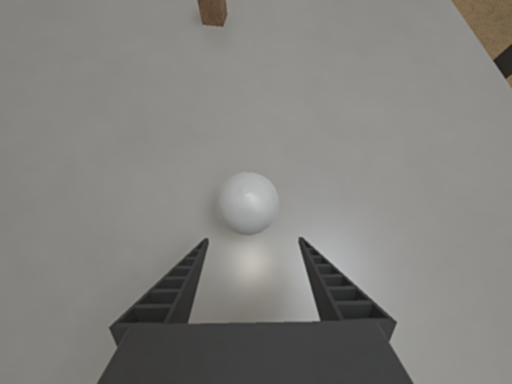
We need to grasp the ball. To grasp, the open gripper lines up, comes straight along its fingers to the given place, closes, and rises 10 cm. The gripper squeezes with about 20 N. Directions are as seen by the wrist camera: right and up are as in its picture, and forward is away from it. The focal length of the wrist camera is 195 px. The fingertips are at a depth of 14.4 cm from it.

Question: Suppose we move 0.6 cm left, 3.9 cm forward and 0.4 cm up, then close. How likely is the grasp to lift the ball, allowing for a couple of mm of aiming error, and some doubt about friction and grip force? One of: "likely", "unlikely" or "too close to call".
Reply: unlikely

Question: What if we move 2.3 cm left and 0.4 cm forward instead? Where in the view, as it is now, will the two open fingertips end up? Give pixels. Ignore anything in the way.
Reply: [179, 239] and [266, 238]

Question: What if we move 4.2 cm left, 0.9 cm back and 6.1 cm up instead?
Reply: [143, 155] and [240, 155]

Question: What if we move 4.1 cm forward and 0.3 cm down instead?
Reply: [219, 233] and [289, 232]

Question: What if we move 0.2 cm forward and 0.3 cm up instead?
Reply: [209, 236] and [297, 235]

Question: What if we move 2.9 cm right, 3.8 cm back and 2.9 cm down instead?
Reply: [245, 312] and [366, 310]

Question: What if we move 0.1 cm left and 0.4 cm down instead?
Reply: [207, 245] and [297, 244]
